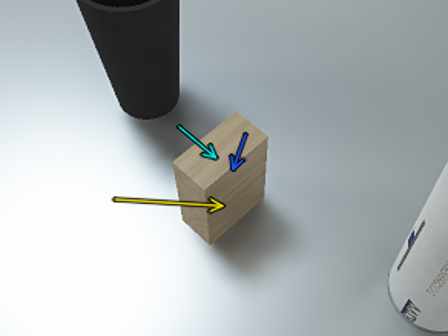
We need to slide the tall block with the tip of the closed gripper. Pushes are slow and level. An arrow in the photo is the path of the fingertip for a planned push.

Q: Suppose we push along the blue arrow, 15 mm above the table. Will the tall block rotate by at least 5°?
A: No.
